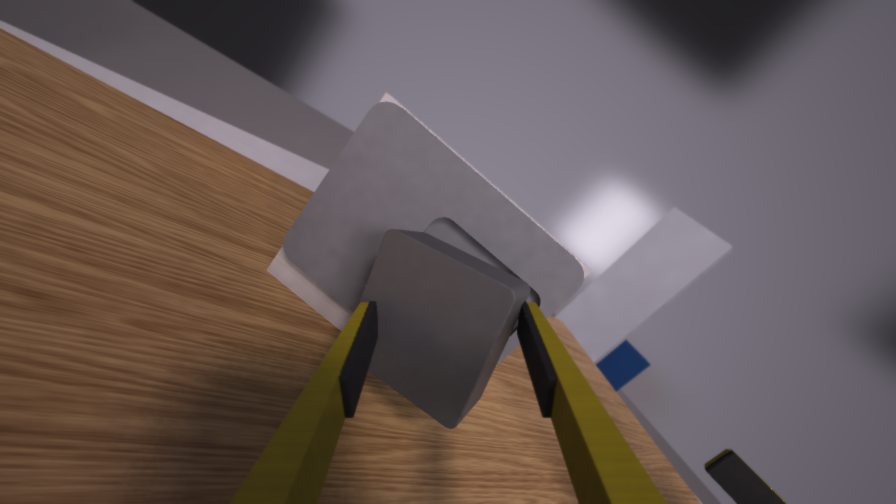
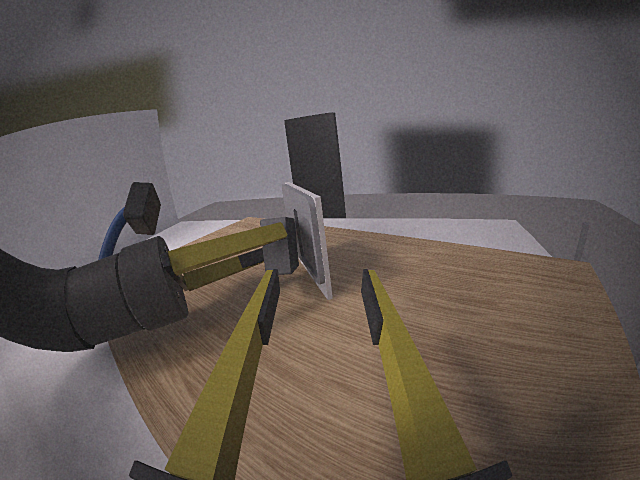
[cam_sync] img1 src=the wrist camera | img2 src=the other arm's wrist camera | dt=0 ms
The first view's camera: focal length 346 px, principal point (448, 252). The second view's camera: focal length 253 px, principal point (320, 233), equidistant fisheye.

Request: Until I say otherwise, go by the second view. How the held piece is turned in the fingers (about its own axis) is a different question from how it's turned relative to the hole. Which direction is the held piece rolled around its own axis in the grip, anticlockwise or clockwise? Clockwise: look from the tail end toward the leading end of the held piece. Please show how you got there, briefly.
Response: Across its leading end, its midline runs from (290, 217) to (295, 269)
Square in the fingers, that would run from (292, 220) to (293, 269)
So it's rolled about 25° clockwise
So: Clockwise
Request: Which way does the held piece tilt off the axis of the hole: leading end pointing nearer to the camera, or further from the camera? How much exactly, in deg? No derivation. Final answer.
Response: Nearer, 20°
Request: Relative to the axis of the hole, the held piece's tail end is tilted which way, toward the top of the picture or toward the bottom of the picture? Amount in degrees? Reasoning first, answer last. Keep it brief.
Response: Leading end at (292, 243)
20 mm back along its center line: (273, 245)
If it were straight, that would be at (273, 248)
The difference has a component of 3.0 px toward the top of the picture
At about 1.0 px/mm, that's 3.0 / 1.0 = 3.0 mm
Its tail end leans asin(3.0 / 20) = 9° that way, so its leading end points toward the bottom of the picture
So: Up, 9°
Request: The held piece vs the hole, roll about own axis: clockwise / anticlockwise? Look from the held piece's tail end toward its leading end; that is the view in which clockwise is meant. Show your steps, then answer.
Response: Across its leading end, its midline runs from (290, 217) to (295, 269)
Matched to the hole, that would run from (288, 218) to (296, 267)
So it's rolled about 19° anticlockwise
So: Anticlockwise
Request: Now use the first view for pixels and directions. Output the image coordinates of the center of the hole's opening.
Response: (450, 303)
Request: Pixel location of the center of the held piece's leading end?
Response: (447, 313)
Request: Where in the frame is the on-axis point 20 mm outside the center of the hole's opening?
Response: (443, 324)
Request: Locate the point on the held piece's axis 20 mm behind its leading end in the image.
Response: (424, 322)
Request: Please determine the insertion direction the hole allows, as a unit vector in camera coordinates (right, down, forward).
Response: [0.15, -0.26, 0.95]
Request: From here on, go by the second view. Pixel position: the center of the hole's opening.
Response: (304, 241)
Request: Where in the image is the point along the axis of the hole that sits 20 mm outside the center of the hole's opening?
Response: (285, 246)
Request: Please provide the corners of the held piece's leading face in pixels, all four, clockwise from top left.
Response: (285, 216), (294, 218), (299, 265), (291, 274)
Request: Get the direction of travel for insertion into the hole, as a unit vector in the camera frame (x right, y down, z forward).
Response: [0.93, -0.23, 0.29]
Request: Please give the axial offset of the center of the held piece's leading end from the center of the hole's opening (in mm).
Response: 12.3 mm
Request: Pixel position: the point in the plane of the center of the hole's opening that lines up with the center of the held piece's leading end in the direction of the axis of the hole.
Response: (304, 240)
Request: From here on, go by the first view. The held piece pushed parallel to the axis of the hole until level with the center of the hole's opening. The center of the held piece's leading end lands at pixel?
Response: (451, 302)
